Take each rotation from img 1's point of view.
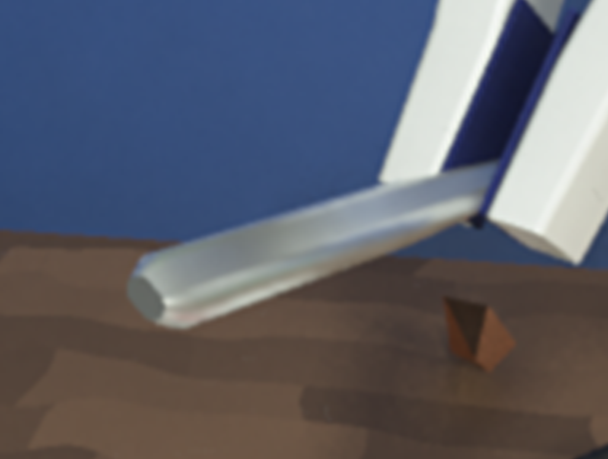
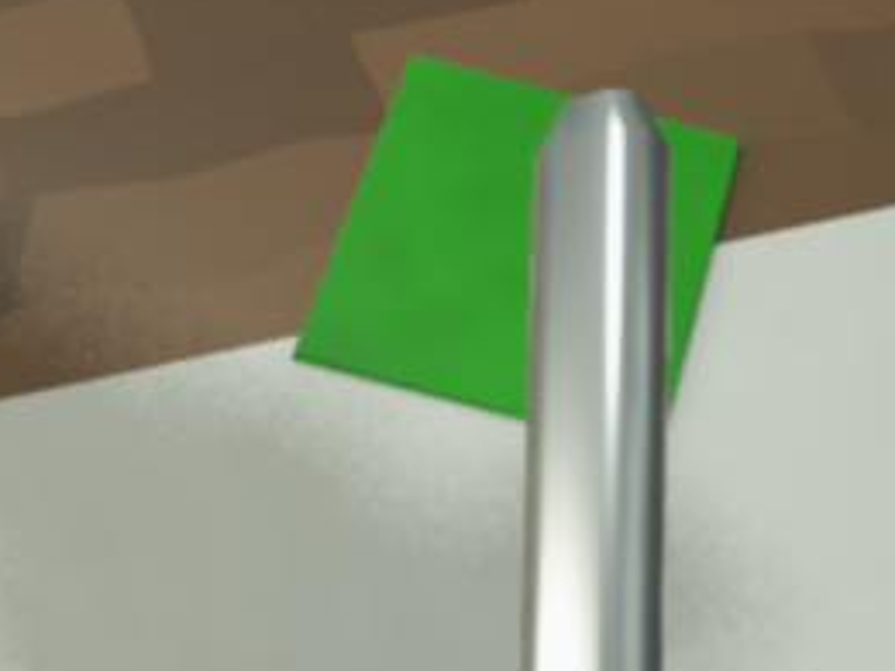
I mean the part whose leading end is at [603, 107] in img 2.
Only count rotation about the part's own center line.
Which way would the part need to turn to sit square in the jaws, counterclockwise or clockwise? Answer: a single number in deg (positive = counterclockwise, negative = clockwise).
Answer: 27
